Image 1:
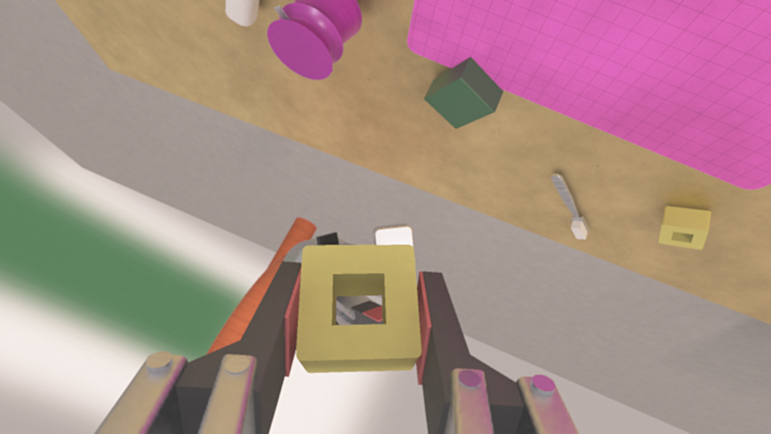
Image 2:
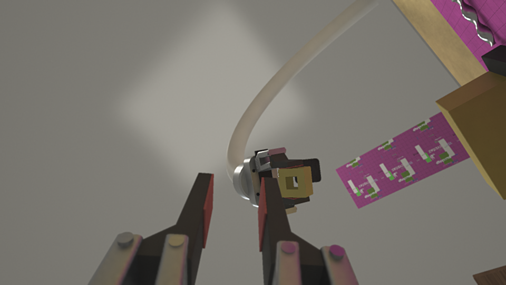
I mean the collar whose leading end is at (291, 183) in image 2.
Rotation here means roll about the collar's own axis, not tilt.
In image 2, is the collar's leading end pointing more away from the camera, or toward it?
Toward

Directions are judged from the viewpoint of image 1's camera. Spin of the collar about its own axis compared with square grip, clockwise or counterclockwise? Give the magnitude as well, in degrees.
5 degrees counterclockwise

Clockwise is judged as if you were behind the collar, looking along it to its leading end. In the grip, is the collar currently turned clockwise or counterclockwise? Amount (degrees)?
5 degrees counterclockwise

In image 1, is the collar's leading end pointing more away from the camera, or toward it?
Away
